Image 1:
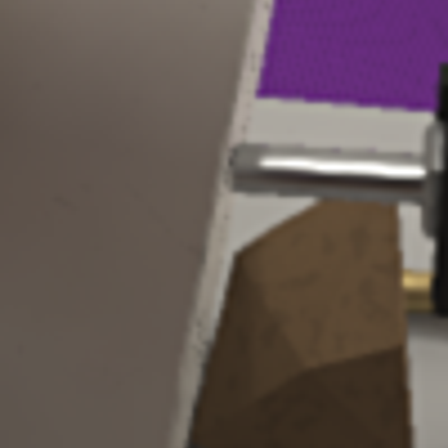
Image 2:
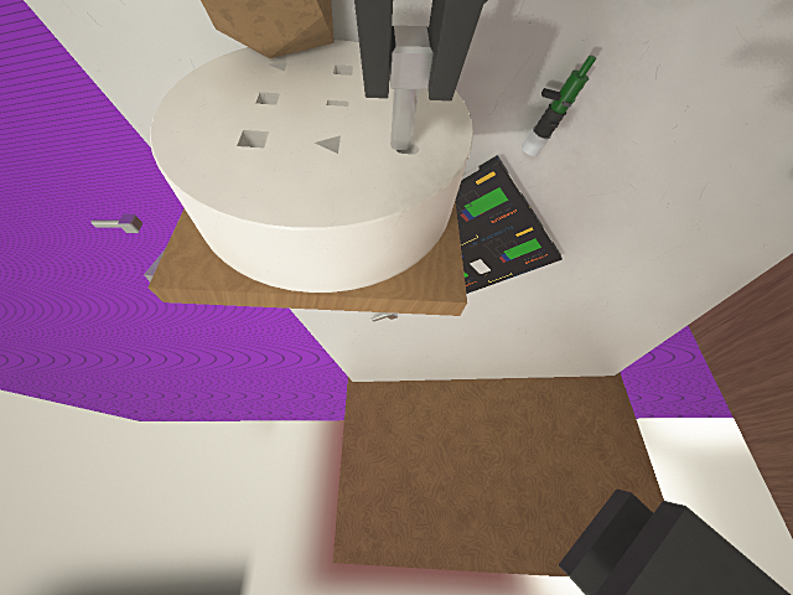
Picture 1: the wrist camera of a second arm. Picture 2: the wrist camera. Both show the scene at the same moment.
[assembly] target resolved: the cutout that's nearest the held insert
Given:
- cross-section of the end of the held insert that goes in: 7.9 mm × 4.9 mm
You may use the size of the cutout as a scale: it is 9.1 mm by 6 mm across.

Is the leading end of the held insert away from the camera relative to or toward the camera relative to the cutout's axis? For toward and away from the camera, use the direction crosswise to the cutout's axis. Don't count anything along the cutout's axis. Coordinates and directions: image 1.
away
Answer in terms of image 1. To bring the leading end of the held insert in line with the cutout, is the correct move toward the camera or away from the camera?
toward
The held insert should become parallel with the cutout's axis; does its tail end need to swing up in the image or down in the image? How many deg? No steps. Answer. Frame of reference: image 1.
down, 7 degrees
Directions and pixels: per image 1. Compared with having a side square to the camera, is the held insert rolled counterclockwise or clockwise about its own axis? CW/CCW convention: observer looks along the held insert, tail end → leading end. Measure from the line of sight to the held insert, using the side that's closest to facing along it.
counterclockwise
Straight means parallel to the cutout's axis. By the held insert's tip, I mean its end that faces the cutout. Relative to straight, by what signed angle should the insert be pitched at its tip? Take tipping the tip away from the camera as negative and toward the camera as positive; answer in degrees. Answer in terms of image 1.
+3°
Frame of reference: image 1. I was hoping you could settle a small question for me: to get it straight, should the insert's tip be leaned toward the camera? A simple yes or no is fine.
Yes
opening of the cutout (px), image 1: (228, 169)
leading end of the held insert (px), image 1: (232, 167)
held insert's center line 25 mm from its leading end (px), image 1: (421, 179)
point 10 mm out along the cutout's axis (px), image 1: (302, 183)
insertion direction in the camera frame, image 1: [-0.98, -0.19, 0.05]
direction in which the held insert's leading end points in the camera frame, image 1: [-0.99, -0.05, 0.09]
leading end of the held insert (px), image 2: (400, 145)
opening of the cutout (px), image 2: (407, 148)
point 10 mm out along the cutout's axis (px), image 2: (410, 123)
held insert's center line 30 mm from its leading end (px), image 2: (409, 62)
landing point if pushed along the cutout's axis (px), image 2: (400, 146)
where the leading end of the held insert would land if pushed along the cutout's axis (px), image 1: (229, 166)
